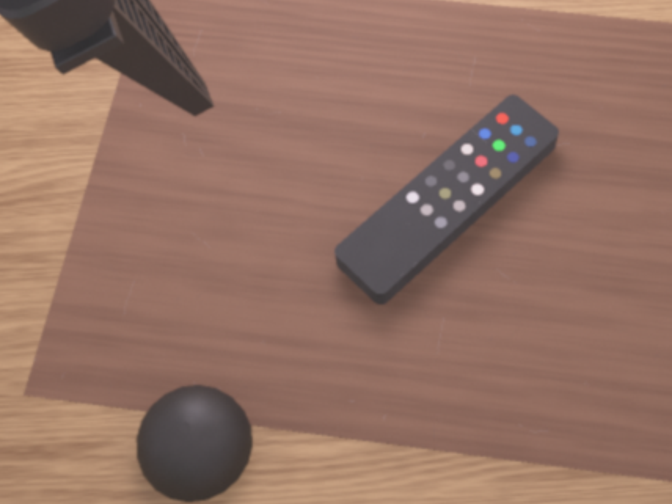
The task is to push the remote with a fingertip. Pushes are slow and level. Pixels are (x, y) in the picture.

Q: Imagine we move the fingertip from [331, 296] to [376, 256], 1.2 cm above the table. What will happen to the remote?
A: It slides along with almost no turn.
